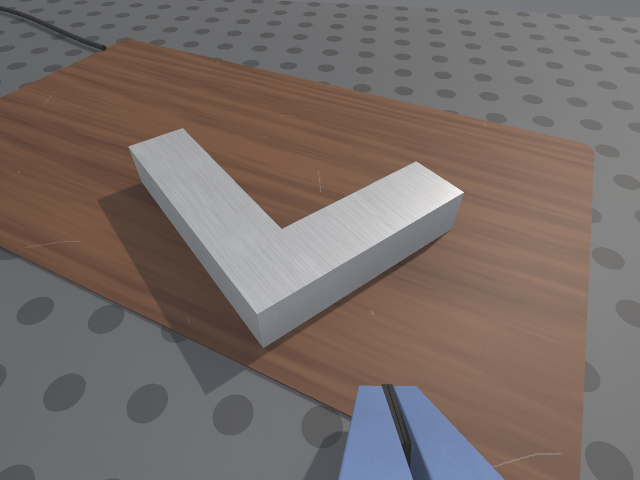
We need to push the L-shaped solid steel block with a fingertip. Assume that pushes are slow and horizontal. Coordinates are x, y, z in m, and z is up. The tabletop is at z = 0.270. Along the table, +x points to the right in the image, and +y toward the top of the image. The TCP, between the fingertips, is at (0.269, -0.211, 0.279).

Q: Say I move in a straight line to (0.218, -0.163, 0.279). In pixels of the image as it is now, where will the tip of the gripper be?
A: (247, 281)

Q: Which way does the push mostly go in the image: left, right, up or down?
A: left

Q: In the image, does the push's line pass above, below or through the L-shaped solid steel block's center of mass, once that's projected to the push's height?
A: Below it

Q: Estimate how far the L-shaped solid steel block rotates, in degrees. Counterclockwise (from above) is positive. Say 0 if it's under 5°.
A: -19
